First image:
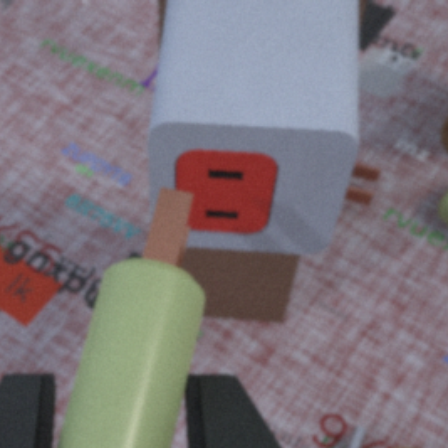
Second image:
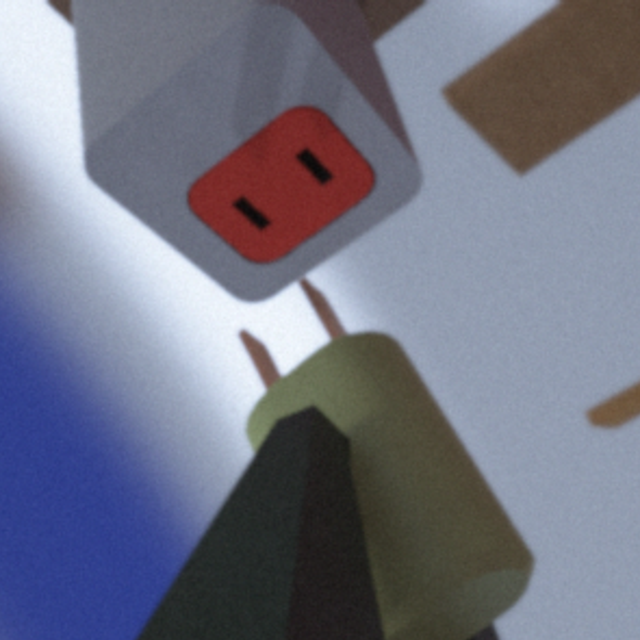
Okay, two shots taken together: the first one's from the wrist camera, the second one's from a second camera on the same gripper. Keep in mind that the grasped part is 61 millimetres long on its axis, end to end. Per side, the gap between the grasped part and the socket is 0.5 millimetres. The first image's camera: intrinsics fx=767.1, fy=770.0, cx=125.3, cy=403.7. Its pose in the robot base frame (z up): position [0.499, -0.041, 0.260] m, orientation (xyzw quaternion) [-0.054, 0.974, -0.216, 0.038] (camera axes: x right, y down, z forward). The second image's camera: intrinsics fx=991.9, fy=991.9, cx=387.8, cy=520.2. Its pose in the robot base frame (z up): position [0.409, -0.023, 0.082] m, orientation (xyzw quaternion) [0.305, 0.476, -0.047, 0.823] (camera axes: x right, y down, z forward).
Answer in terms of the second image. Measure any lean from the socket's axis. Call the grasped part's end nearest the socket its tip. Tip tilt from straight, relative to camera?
2.0° toward the camera.

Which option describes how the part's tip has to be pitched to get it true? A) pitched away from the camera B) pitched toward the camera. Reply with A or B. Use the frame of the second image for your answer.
A

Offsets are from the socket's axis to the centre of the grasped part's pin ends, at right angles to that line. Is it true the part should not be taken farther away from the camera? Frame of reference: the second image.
Yes

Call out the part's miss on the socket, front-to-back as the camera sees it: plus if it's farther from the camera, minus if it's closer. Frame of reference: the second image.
+12.9 mm

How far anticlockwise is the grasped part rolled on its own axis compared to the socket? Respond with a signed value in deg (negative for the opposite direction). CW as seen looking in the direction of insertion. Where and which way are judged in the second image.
-2.7

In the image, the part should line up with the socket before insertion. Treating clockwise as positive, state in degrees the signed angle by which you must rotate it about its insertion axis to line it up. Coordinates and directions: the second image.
-2.7°

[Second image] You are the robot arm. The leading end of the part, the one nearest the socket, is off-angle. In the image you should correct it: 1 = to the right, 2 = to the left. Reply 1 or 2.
1

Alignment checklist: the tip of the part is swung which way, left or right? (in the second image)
left
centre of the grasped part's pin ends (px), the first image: (176, 207)
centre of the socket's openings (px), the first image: (223, 195)
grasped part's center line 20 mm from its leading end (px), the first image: (153, 300)
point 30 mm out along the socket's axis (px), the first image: (213, 314)
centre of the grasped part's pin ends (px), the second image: (280, 312)
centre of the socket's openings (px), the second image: (282, 190)
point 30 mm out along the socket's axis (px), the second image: (316, 325)
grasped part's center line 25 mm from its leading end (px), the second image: (341, 424)
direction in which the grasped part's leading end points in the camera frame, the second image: [-0.42, -0.76, 0.50]
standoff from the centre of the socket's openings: 12.7 mm
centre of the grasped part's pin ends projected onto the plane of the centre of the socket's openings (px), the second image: (268, 260)
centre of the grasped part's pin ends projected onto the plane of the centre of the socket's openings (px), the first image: (182, 158)

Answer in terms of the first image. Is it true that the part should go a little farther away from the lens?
Yes

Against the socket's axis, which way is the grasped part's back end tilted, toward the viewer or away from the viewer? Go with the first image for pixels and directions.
away

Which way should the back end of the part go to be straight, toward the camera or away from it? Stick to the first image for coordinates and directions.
Toward the camera, by 10.0°.
